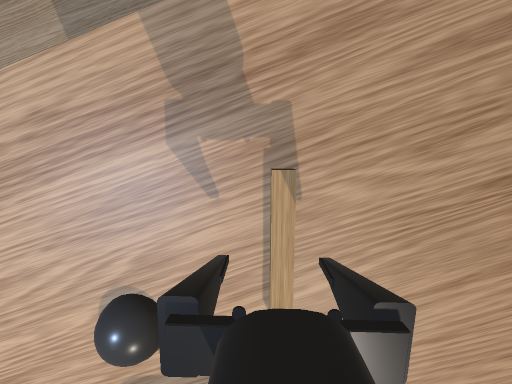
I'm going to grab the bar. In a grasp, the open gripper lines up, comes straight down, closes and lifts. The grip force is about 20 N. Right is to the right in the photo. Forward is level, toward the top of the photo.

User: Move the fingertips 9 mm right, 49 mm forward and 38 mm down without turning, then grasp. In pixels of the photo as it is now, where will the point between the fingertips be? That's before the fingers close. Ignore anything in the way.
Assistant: (282, 183)

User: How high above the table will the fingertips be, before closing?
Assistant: 7 mm

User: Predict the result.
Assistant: It's held firmly, and lifts cleanly.

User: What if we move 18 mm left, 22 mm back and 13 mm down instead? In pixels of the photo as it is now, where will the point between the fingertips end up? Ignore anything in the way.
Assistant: (249, 278)
